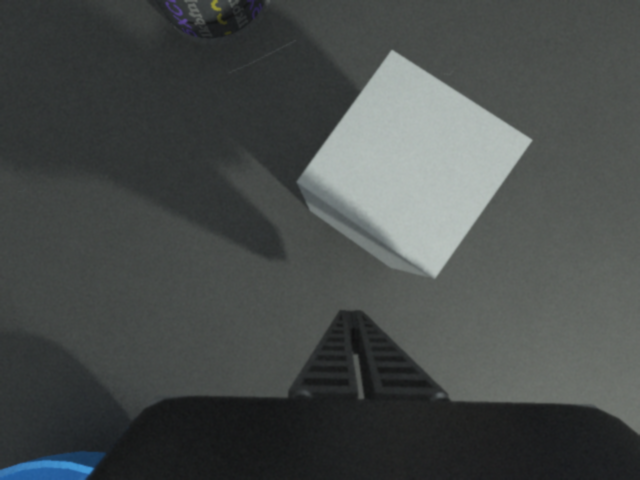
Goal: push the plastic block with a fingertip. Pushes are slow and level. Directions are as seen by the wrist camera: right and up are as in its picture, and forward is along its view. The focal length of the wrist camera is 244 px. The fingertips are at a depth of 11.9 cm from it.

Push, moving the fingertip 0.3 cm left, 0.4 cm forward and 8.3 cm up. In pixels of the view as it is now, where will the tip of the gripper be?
(342, 156)

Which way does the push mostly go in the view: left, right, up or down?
up

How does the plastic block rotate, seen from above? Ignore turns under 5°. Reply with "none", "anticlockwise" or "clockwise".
clockwise
